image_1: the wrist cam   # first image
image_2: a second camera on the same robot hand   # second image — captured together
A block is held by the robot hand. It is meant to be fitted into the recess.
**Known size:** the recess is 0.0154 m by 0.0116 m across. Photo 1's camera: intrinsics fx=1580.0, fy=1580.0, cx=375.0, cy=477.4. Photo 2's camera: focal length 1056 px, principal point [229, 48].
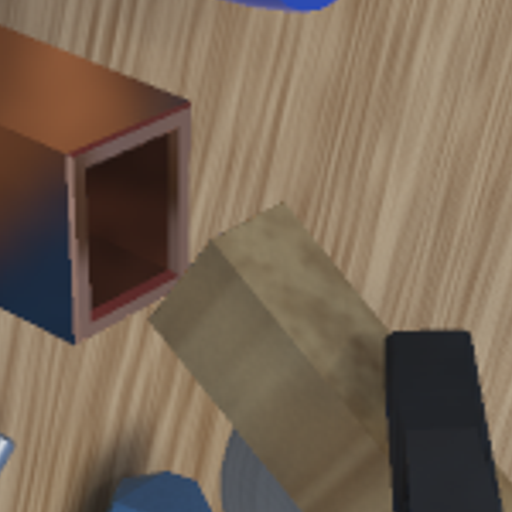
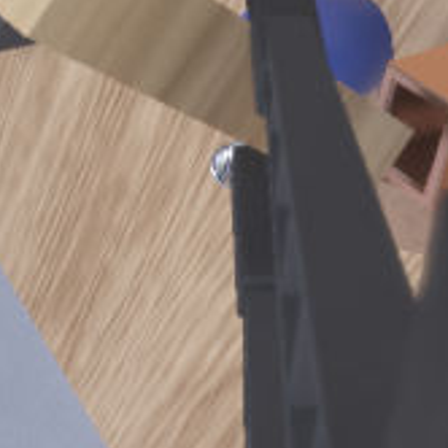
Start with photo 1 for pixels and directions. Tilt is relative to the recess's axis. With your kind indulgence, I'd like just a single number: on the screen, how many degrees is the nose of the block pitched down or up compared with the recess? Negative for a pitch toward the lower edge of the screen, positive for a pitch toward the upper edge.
+26°

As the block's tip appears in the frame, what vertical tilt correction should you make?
Tip tilted down

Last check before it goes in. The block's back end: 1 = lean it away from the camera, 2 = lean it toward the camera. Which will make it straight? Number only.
2

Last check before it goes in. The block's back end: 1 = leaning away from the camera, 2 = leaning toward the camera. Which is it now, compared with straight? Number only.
1
